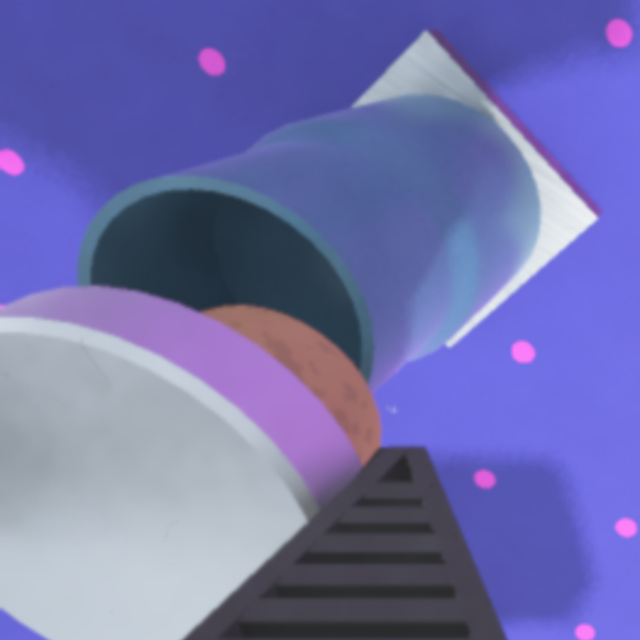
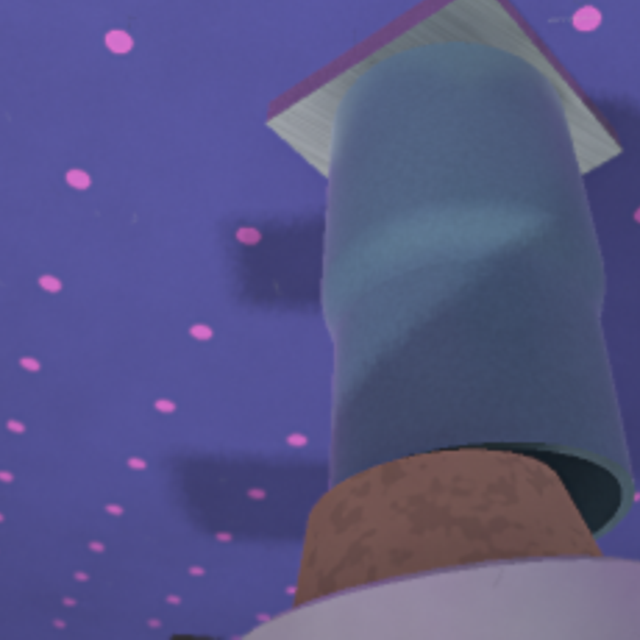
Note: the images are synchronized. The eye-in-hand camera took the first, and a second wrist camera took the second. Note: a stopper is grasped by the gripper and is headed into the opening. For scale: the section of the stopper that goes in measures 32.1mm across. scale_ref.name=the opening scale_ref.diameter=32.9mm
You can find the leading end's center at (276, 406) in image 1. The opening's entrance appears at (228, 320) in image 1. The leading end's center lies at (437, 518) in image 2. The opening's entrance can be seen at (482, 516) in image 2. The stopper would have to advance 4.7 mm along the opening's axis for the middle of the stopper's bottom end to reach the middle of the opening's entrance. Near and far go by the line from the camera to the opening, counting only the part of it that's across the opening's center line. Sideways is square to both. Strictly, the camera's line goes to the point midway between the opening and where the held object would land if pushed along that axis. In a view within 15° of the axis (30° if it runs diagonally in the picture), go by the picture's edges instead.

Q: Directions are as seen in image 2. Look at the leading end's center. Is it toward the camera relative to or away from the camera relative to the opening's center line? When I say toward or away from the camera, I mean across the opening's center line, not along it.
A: toward
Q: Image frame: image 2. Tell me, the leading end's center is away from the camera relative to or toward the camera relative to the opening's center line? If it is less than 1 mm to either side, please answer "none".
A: toward
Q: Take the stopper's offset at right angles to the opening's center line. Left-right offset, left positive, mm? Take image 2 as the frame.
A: 5 mm
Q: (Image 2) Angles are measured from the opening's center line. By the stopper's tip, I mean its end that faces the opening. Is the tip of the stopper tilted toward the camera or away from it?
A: away
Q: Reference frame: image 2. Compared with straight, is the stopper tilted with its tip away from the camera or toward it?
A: It's tilted with its tip away from the camera.
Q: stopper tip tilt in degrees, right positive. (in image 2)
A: -6.0
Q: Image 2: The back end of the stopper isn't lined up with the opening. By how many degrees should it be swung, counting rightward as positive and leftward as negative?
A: -6.0°
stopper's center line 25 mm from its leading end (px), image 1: (120, 524)
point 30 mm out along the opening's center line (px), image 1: (39, 428)
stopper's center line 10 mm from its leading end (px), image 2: (451, 600)
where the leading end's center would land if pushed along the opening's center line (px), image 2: (435, 480)
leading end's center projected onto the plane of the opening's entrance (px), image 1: (295, 390)
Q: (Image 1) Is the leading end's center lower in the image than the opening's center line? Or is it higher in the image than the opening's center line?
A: lower
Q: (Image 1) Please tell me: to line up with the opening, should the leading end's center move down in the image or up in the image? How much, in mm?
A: up, 11 mm
